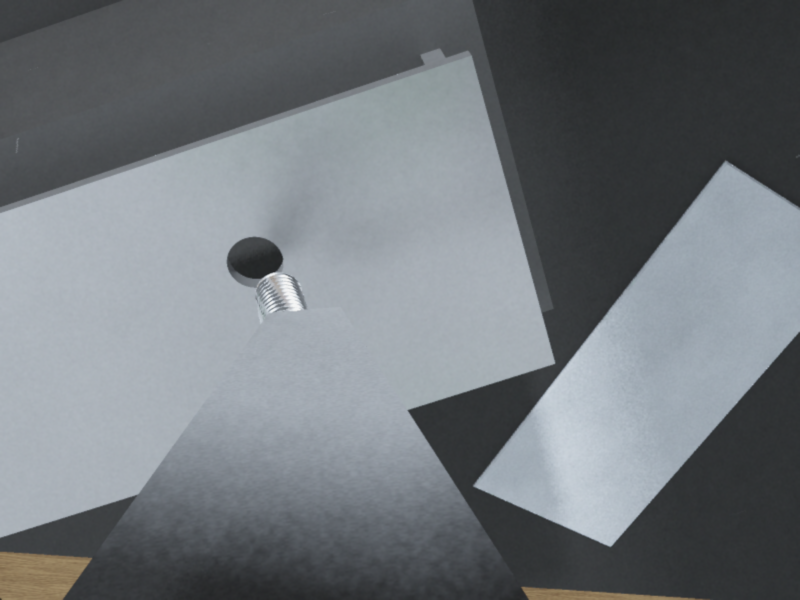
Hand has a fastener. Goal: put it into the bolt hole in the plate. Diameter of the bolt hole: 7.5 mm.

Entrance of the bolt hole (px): (255, 262)
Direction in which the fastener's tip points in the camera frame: [-0.22, -0.46, 0.86]
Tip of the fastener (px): (278, 292)
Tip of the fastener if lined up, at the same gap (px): (252, 291)
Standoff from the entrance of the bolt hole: 8 mm
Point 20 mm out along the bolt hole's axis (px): (248, 337)
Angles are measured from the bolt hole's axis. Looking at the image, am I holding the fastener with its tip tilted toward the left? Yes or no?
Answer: Yes
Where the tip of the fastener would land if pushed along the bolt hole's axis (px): (279, 264)
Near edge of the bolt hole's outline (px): (256, 236)
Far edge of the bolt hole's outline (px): (253, 287)
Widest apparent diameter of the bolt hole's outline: 57 px
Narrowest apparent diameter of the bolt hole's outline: 51 px
